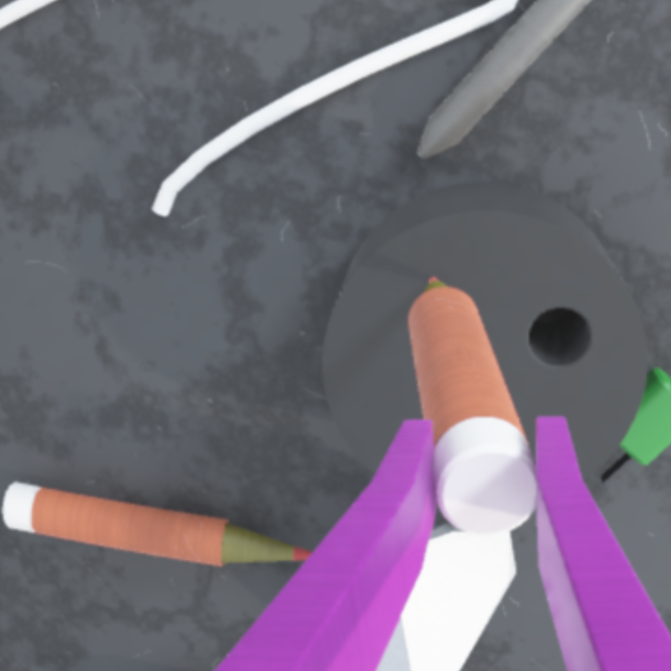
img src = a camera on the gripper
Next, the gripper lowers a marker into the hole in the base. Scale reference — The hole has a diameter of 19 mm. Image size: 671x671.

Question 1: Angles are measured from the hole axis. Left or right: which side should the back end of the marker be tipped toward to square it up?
Left
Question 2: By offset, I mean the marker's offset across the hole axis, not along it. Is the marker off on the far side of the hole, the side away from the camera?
No
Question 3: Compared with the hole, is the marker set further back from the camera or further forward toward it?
Further forward
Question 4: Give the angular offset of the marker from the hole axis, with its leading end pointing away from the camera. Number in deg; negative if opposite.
-1
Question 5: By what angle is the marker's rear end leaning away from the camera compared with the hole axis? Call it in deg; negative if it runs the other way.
1
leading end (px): [432, 280]
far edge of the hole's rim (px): [562, 366]
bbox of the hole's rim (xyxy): [528, 307, 590, 366]
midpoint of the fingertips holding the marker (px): [486, 460]
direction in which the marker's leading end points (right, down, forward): [-0.18, -0.30, 0.94]
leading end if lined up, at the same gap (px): [559, 337]
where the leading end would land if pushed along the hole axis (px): [432, 280]
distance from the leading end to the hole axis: 42.2 mm
